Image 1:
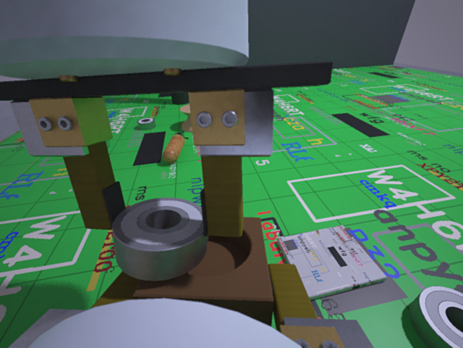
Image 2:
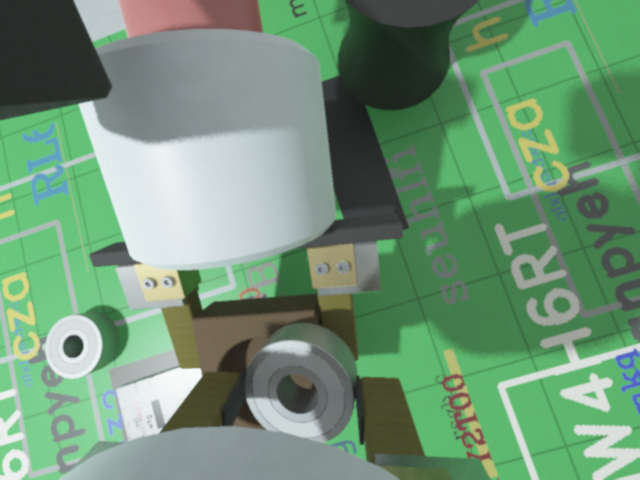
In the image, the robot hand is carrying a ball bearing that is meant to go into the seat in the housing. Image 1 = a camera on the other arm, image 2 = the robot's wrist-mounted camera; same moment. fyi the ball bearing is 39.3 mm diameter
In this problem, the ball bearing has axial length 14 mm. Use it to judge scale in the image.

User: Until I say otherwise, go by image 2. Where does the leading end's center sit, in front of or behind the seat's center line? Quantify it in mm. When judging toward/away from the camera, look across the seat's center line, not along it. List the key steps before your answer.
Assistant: Image 2: leading end at [307, 370], seat at [263, 384]
Image 1: leading end at [164, 245], seat at [210, 243]
Let g be the gap along the axis, d the offset away from image 2's camera, and s the offset to the right in image 2
s ≈ 14.6 mm
In image 2 it looks -10.6 mm out along the axis: 0.61 g + 0.79 d - 0.07 s = -10.6
In image 1 it looks -20.9 mm across the axis (right is positive): 0.57 d - 0.82 s = -20.9
Solving: g = 4.6 mm, d = -15.7 mm
Answer: in front, 15.7 mm

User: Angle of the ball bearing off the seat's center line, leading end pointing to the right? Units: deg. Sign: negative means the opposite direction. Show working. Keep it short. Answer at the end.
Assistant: Leading end at [307, 370]
10 mm back along its center line: [300, 386]
If it were straight, that would be at [303, 387]
The difference has a component of 2.8 px to the left
At about 2.81 px/mm, that's 2.8 / 2.81 = 1.0 mm
Its tail end leans asin(1.0 / 10) = 6° that way, so its leading end points to the right
Answer: 6
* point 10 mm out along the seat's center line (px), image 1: [209, 225]
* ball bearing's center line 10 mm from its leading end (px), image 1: [163, 226]
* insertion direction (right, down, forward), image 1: [0.00, 0.94, 0.35]
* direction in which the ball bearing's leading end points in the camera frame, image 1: [-0.10, 0.93, 0.36]
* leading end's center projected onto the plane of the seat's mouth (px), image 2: [308, 364]
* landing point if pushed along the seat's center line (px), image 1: [165, 252]

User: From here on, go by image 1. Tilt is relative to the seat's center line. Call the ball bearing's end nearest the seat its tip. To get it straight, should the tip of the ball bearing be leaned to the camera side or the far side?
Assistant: Lean it 2° to the camera side.

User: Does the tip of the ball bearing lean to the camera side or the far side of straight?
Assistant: It leans to the far side, by 2°.
